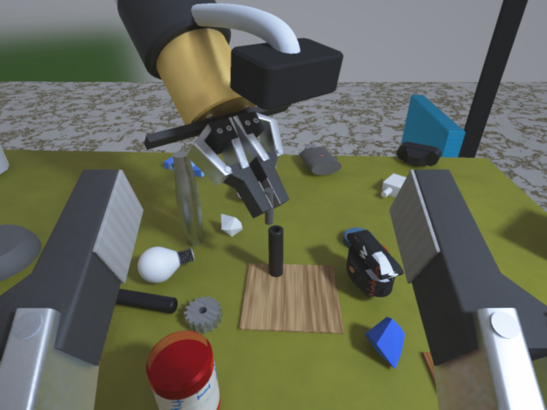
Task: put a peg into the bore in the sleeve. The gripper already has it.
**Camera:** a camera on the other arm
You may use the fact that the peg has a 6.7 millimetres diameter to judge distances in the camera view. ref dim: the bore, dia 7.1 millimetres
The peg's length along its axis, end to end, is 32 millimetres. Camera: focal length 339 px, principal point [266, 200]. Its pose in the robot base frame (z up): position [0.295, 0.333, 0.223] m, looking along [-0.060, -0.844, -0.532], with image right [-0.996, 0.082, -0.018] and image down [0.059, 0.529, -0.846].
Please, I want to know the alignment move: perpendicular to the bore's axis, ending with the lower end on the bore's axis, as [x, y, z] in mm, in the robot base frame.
[-6.1, -6.2, 0.0]

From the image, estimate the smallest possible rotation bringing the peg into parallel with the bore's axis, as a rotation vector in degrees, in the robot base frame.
[6, 0, 0]

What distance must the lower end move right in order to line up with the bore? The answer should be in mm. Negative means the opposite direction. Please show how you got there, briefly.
Lower end at [269, 222], bore at [275, 229]
Gap along the axis ≈ 12.3 mm
Pushed straight in, it lands at [269, 234]
Its miss has a component of 6.6 px left
Scale that way ≈ 1.21 px/mm
Offset = 6.6 / 1.21 = 5.5 mm
Final answer: 5.5

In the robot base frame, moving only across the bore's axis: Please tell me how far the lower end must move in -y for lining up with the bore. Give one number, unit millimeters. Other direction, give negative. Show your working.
Move right ≈ 5.5 mm, along [-1.00, 0.09, 0.00]
Move away from the camera ≈ 6.7 mm, along [-0.09, -1.00, 0.00]
y: 5.5 × 0.09 + 6.7 × -1.0 = -6.2 mm
Final answer: 6.2

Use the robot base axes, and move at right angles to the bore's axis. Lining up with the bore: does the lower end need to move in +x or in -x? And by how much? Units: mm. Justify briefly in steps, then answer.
Move right ≈ 5.5 mm, along [-1.00, 0.09, 0.00]
Move away from the camera ≈ 6.7 mm, along [-0.09, -1.00, 0.00]
x: 5.5 × -1.0 + 6.7 × -0.09 = -6.1 mm
Final answer: -x, 6.1 mm

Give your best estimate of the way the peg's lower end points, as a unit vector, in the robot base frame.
[0.01, -0.10, -1.00]

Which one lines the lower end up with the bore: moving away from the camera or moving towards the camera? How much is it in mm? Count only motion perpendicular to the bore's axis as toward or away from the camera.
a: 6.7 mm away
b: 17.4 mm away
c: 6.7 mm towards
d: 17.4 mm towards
a

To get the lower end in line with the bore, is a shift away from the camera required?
Yes
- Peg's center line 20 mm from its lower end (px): [269, 202]
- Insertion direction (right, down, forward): [0.02, 0.85, 0.53]
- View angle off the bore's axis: 53 degrees
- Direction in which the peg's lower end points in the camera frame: [0.00, 0.79, 0.61]
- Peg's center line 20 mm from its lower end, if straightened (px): [268, 201]
